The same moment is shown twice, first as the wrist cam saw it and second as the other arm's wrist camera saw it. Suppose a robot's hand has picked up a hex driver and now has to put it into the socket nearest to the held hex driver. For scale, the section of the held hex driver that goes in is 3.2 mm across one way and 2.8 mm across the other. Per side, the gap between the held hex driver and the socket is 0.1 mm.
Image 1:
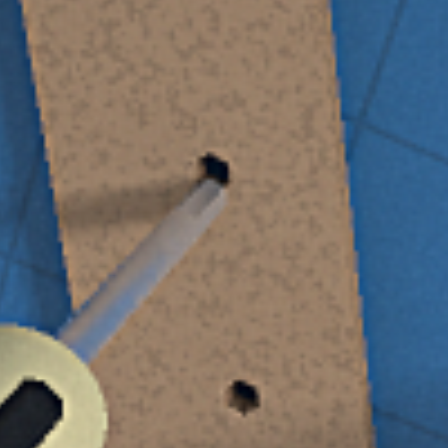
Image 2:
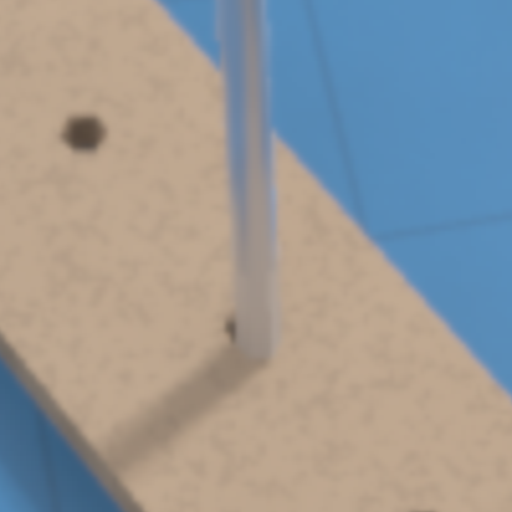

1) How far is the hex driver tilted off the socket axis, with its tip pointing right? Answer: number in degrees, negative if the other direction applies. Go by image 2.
0
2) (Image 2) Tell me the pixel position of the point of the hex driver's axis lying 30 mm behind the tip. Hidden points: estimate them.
(245, 73)
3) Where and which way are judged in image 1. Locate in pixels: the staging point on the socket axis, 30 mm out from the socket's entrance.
(114, 279)
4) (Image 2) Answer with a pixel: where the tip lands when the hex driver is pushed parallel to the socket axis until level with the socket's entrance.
(259, 345)
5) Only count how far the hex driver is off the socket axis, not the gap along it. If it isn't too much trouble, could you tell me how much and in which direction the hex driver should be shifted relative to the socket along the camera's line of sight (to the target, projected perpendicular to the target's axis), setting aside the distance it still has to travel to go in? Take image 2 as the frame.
2 mm away from the camera
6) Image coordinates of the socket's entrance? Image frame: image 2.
(247, 325)
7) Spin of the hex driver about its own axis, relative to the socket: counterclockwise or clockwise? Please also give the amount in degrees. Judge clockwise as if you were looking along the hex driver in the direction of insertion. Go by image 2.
Can't tell exactly from this view: somewhere between 12° clockwise and 20° counterclockwise. I'd look again from closer, or from another side.
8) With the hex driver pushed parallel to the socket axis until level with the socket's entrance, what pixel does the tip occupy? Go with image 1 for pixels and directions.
(211, 194)
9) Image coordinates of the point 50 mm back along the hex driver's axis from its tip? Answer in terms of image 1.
(26, 399)
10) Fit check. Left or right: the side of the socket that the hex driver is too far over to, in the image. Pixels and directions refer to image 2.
Right
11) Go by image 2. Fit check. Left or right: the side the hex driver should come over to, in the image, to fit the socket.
Left
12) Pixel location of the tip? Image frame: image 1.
(210, 195)
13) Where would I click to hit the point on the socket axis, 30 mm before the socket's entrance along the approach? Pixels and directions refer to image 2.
(233, 52)
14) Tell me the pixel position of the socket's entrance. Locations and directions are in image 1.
(211, 173)
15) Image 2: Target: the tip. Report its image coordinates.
(259, 343)
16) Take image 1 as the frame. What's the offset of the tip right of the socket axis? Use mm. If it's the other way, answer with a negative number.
0
